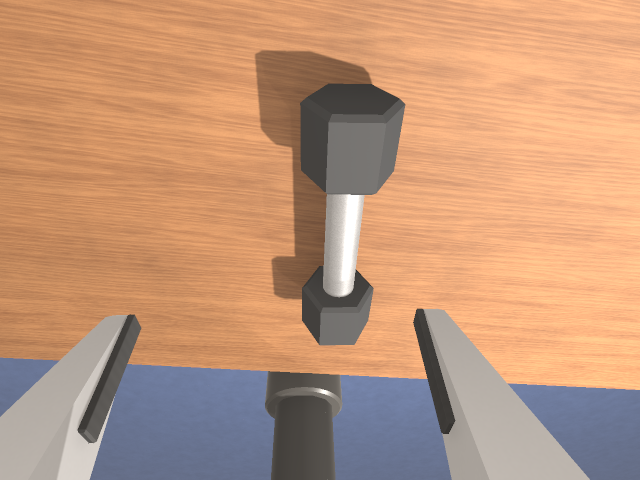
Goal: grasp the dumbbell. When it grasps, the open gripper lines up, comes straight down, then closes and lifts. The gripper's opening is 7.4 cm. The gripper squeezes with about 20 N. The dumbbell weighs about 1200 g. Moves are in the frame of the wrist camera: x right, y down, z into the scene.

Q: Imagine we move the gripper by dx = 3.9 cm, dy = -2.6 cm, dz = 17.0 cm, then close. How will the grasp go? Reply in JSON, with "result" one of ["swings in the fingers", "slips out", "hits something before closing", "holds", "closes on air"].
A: {"result": "holds"}
